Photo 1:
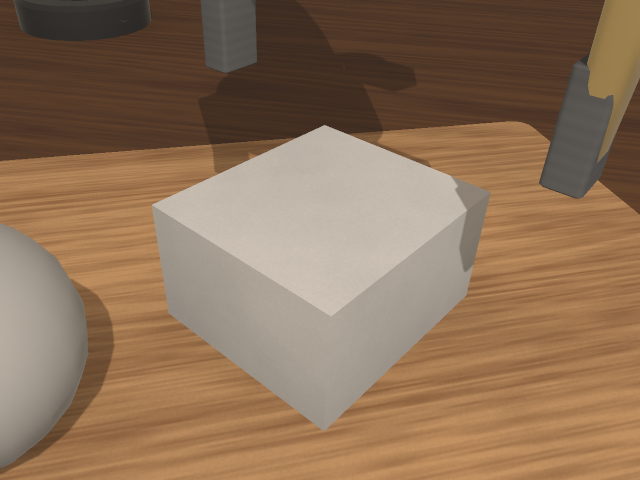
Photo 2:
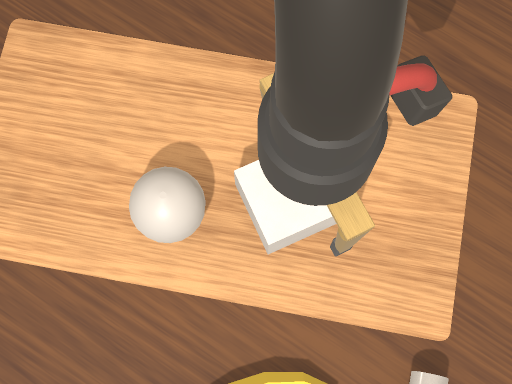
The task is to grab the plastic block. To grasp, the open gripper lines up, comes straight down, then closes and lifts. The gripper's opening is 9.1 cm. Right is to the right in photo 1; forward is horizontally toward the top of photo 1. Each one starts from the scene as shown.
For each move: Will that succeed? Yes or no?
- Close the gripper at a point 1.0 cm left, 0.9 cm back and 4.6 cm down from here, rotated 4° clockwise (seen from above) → Yes
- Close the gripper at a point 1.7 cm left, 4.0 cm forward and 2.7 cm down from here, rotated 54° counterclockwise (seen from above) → No
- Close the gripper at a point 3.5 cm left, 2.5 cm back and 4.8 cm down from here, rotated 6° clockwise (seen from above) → Yes
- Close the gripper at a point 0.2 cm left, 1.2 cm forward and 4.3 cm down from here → Yes
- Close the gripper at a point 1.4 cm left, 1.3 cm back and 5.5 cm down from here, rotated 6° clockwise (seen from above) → Yes
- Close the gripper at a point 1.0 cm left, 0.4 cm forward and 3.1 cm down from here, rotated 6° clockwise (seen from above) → Yes
